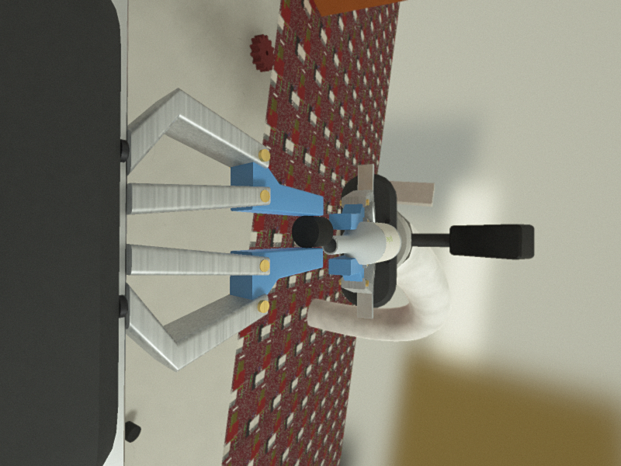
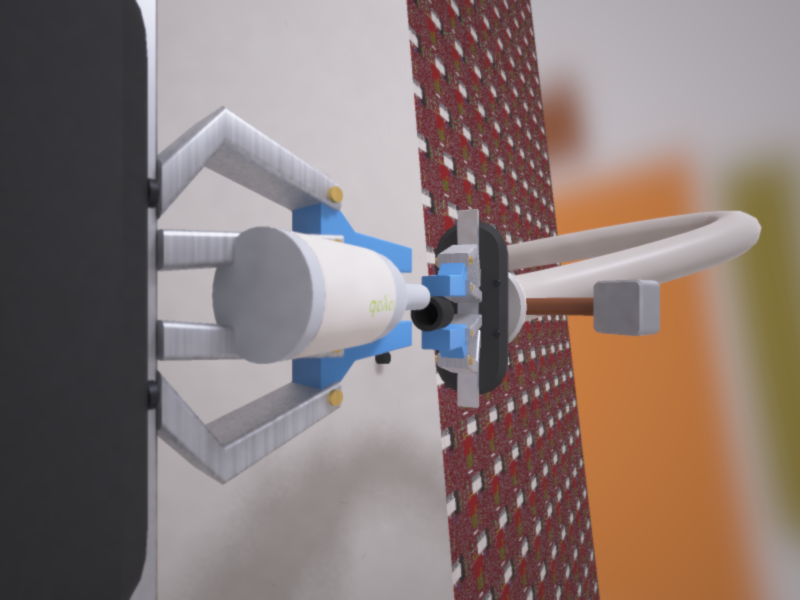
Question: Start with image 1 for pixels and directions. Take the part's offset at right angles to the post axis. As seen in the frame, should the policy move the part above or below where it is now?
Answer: Below
